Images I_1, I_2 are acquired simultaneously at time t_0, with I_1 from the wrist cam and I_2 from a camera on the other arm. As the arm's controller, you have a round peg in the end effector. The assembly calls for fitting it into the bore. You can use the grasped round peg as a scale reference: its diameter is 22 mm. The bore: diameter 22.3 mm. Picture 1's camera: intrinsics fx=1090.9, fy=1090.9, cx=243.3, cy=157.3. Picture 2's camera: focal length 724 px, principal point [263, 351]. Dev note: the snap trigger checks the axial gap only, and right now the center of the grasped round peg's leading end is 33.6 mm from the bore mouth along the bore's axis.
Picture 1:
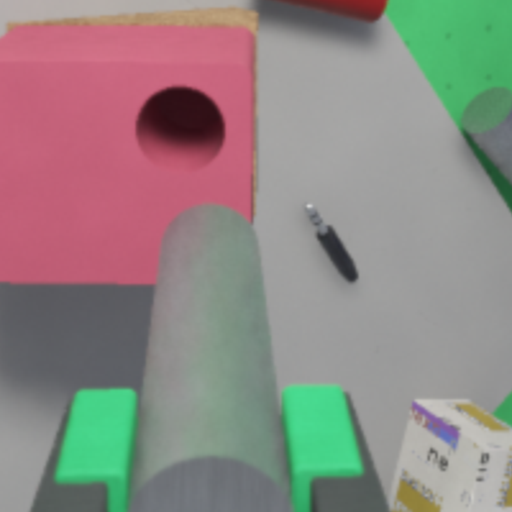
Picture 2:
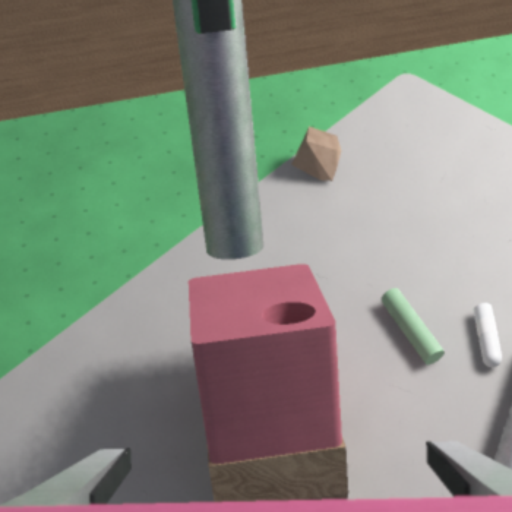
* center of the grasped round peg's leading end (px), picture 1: [209, 250]
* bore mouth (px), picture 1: [180, 130]
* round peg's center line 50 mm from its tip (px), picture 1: [209, 348]
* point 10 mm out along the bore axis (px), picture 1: [177, 140]
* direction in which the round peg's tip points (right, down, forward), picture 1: [-0.03, -0.27, 0.96]
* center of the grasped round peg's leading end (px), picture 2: [235, 248]
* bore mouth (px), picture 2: [288, 312]
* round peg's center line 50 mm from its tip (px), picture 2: [219, 112]
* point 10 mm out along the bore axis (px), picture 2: [286, 290]
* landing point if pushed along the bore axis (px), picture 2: [244, 327]
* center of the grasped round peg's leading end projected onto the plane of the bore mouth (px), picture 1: [216, 203]
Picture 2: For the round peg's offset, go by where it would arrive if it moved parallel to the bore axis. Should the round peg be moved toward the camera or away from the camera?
away from the camera
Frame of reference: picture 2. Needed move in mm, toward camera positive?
-10.2 mm
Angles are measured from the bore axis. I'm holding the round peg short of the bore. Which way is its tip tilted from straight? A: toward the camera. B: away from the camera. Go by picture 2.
B
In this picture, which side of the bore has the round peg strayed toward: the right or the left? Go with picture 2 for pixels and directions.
It has strayed toward the left.
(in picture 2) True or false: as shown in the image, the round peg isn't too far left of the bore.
False
